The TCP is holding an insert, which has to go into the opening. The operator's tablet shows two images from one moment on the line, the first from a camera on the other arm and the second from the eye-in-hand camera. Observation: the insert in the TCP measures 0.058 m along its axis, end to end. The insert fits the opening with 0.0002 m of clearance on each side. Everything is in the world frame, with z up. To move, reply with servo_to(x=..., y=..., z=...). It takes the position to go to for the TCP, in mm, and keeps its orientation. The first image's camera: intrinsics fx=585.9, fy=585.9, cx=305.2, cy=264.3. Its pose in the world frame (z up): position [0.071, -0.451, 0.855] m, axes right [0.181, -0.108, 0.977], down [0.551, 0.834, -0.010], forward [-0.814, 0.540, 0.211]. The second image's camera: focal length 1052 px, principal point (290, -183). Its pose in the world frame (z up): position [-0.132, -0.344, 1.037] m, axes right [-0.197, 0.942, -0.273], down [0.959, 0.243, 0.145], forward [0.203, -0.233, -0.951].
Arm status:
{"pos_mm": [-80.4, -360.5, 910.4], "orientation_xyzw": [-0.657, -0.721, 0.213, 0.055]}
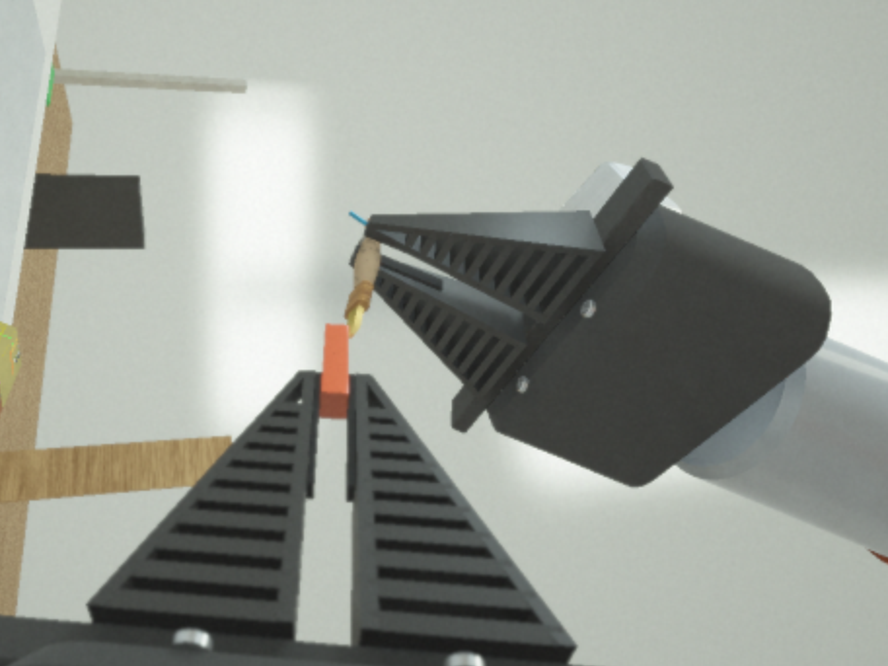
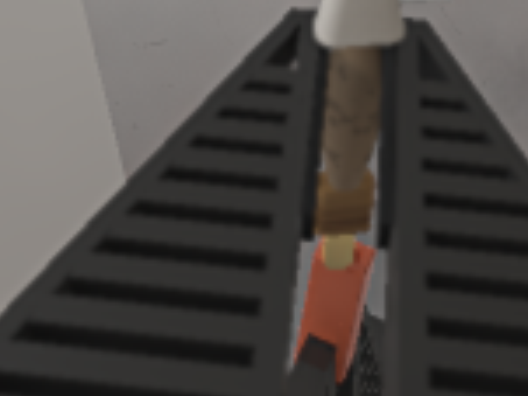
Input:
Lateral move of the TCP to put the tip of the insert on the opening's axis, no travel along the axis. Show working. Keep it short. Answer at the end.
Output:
Now at [-80.4, -360.5, 910.4]
Move by [-0.9, 0.4, -3.6]
x: -80.4 - 0.9 = -81.3
y: -360.5 + 0.4 = -360.1
z: 910.4 - 3.6 = 906.8
Final answer: servo_to(x=-81.3, y=-360.1, z=906.8)
